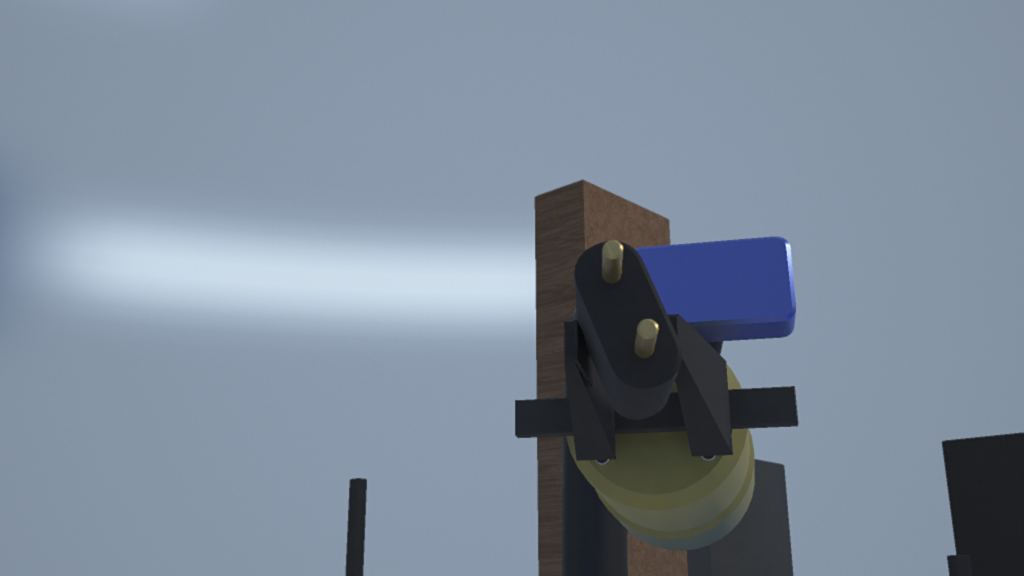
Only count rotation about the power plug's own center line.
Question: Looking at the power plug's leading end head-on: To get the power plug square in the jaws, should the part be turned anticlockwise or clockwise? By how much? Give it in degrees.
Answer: clockwise, 20°
